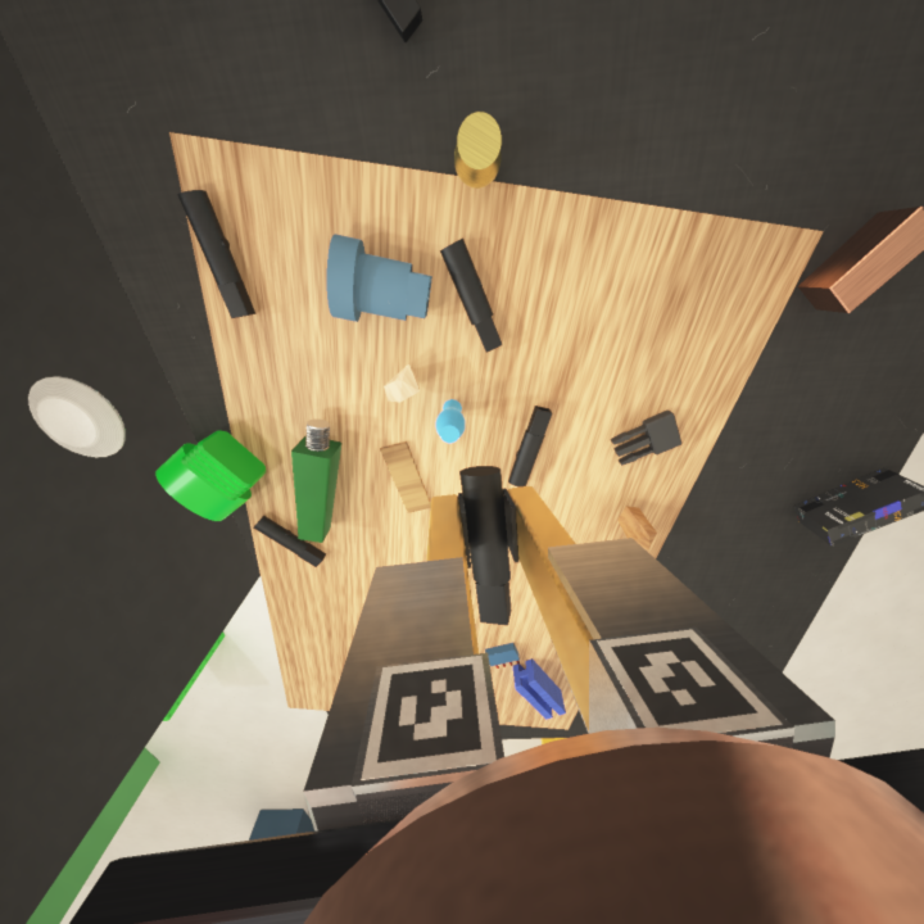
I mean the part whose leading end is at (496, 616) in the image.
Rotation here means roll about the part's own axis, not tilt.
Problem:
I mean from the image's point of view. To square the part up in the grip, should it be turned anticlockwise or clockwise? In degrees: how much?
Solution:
anticlockwise, 19 deg
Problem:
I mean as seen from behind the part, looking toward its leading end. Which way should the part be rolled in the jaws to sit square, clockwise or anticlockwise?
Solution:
anticlockwise
